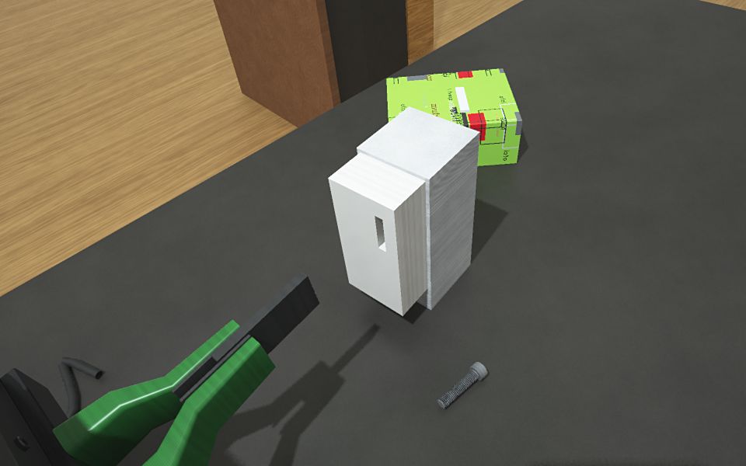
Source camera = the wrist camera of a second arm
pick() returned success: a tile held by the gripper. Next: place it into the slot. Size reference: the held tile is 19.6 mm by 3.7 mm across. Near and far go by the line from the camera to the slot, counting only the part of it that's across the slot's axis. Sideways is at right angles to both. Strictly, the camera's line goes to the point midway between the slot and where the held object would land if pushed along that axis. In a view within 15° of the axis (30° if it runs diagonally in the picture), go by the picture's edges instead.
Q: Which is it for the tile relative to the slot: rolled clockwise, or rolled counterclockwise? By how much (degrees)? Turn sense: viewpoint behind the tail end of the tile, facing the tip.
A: 0°
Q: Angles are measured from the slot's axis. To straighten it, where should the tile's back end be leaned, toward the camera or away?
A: It should be leaned toward the camera.
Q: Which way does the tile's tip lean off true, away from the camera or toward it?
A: Toward
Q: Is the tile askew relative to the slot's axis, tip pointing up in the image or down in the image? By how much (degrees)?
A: up, 1°
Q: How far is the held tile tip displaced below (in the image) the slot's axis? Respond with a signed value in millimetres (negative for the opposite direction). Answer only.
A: -3.6
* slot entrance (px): [380, 234]
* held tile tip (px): [311, 287]
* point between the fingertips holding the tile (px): [254, 343]
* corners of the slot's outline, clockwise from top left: [374, 215], [382, 219], [386, 251], [378, 247]
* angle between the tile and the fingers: 0°
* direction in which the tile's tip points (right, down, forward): [0.66, -0.64, 0.40]
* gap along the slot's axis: 39.9 mm
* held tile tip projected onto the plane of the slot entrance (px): [375, 227]
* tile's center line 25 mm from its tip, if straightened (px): [263, 331]
